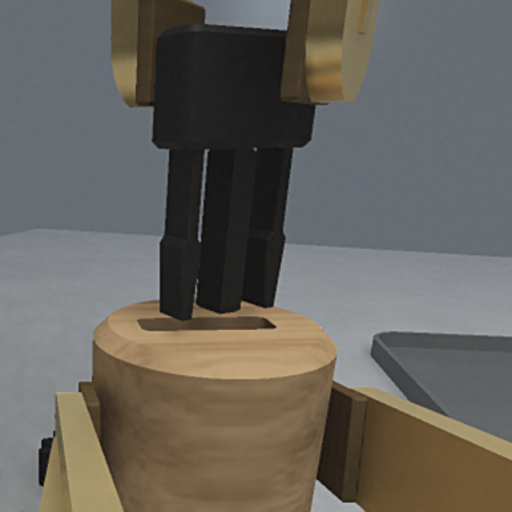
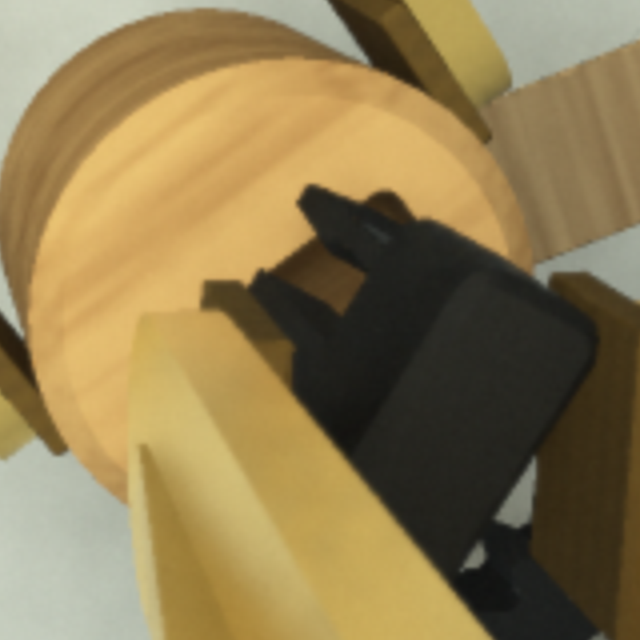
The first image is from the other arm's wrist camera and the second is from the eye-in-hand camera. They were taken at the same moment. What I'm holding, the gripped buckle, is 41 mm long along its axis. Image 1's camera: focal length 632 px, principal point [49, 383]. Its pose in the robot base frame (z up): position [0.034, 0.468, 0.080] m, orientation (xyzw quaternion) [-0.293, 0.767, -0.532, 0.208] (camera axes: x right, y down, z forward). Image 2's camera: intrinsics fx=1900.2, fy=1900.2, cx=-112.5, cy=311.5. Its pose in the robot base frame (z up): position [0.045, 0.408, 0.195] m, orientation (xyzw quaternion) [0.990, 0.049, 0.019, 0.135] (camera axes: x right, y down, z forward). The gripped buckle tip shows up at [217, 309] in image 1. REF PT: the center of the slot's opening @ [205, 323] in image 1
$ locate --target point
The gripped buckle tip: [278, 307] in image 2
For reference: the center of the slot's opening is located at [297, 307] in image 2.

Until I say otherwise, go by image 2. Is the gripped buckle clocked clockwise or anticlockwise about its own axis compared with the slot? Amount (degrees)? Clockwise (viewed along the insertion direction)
24° anticlockwise
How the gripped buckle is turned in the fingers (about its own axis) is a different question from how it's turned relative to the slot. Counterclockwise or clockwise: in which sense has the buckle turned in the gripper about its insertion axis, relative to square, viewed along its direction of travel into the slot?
Clockwise
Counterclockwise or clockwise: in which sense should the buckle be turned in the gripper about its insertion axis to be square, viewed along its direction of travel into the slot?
Counterclockwise
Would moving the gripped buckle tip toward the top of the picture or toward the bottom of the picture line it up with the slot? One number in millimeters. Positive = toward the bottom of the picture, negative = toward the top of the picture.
+1
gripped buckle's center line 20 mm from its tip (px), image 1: [229, 183]
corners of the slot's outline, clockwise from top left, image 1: [135, 318], [263, 316], [279, 329], [143, 331]
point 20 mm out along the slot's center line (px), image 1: [216, 202]
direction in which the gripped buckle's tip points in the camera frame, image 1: [0.01, 0.93, 0.37]
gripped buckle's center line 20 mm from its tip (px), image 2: [342, 382]
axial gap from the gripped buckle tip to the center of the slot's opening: 3 mm
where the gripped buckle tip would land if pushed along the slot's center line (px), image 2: [270, 297]
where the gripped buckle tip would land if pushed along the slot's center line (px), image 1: [215, 326]
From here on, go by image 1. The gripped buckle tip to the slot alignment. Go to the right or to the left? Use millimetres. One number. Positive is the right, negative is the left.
-2
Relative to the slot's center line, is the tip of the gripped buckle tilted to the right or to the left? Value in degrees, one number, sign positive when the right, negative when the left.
0
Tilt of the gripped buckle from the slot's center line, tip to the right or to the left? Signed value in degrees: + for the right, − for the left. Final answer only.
0
